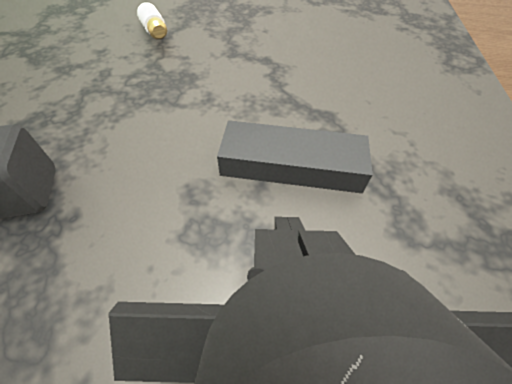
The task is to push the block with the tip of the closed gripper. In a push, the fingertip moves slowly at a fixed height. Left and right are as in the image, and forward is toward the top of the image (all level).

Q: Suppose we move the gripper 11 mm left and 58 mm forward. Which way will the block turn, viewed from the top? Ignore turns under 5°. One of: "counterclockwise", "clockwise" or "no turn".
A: clockwise
